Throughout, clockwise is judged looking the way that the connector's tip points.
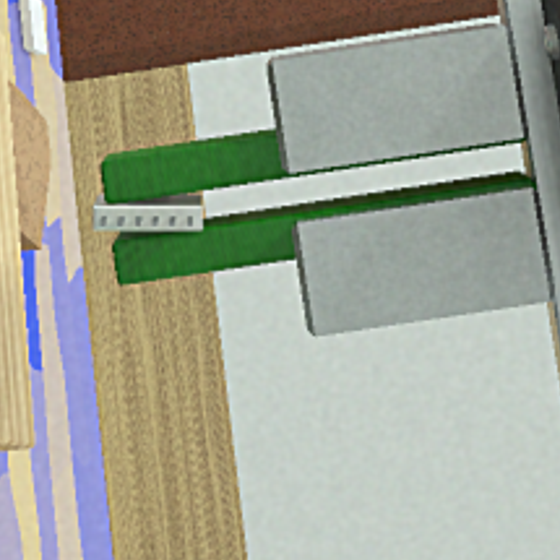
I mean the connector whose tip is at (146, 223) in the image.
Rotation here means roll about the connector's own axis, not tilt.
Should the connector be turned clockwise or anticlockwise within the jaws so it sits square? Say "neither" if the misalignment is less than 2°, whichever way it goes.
clockwise
